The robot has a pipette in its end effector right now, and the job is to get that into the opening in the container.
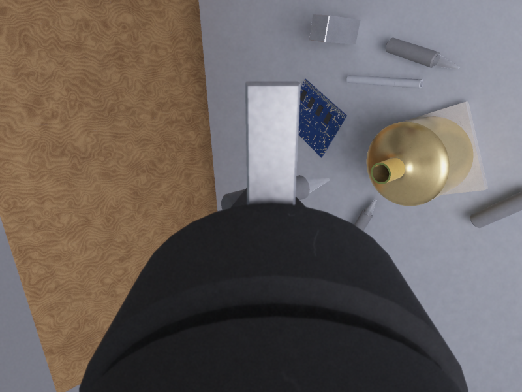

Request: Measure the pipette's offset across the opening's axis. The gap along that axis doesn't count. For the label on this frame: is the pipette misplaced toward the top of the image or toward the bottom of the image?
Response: Top
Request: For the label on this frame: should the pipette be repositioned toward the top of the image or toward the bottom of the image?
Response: Bottom
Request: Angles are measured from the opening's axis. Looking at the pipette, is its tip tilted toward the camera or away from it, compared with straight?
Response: toward
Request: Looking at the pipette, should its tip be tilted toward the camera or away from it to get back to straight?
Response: away
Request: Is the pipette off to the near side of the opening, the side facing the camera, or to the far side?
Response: near
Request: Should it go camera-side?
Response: No.
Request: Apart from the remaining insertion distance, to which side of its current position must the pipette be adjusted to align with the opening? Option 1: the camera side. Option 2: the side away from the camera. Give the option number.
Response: 2
